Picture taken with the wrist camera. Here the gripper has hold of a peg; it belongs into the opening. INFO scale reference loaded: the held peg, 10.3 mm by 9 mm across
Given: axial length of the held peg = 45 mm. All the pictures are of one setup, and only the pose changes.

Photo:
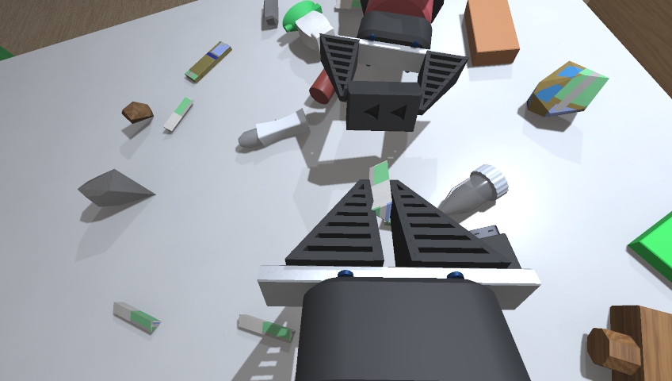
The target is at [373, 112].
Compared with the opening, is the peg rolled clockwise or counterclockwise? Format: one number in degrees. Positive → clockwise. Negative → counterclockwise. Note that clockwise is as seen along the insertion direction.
-1
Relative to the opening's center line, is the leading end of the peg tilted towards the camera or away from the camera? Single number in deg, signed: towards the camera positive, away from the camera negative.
-17
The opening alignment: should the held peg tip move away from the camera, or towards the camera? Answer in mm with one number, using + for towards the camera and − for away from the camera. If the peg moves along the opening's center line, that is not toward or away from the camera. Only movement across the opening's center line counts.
0

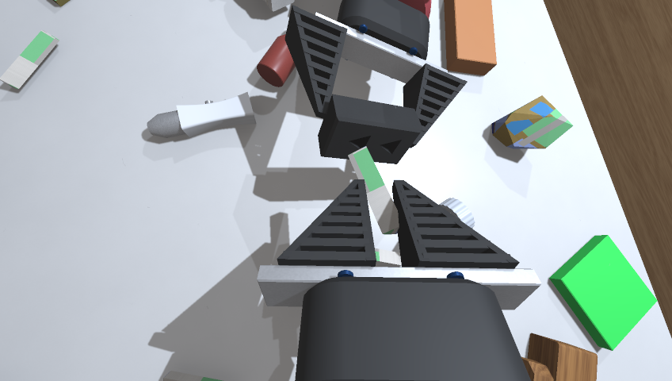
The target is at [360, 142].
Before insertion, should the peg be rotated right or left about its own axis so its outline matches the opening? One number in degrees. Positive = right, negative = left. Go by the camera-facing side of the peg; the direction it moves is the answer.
9
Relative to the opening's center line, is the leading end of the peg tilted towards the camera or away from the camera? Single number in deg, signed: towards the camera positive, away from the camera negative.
6
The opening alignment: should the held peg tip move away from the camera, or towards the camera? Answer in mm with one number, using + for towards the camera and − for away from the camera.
-5

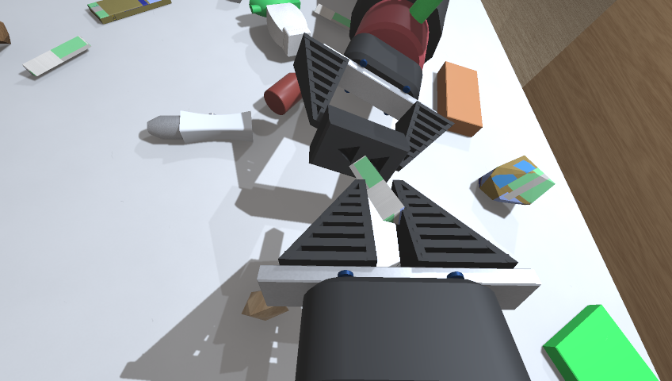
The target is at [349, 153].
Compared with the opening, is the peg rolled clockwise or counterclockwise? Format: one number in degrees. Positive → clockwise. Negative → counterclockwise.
-23
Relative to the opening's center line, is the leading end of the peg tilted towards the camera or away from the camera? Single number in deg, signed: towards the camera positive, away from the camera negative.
-4
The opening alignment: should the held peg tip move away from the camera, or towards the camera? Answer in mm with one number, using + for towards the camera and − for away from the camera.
1

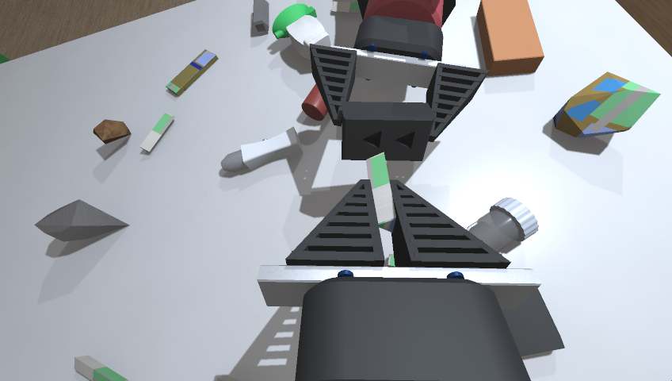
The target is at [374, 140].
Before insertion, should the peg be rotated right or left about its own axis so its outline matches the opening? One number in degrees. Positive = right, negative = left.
0
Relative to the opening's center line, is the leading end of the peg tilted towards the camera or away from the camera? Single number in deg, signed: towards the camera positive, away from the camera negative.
0
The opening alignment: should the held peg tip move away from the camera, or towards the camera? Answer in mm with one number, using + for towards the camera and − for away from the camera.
0

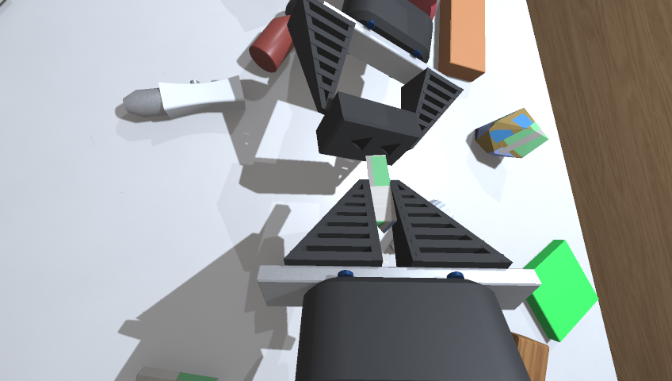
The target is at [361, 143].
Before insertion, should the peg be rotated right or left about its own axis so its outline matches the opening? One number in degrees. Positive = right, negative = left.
-2
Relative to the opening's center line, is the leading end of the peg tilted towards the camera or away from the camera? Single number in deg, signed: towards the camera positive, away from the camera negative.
-18
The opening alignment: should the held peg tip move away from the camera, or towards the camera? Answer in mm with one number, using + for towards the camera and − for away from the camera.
3

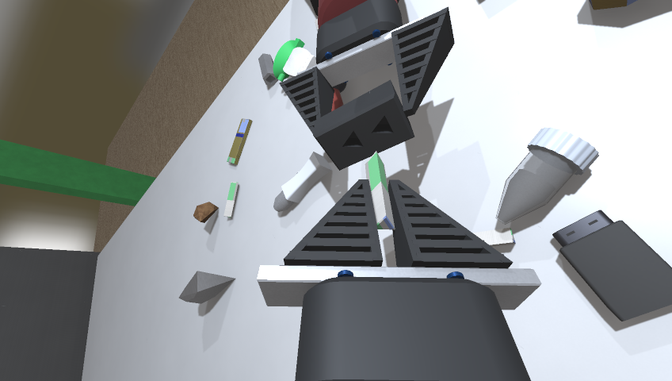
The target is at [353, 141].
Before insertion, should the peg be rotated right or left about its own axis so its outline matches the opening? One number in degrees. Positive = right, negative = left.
-1
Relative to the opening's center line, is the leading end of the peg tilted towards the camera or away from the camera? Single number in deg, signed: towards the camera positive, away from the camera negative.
-1
